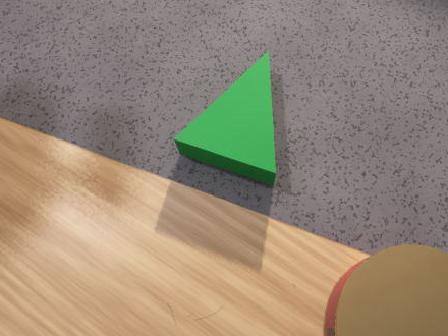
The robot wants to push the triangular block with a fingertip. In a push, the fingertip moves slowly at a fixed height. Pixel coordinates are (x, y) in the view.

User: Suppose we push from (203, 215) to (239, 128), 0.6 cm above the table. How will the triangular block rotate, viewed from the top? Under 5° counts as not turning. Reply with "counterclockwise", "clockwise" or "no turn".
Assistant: no turn
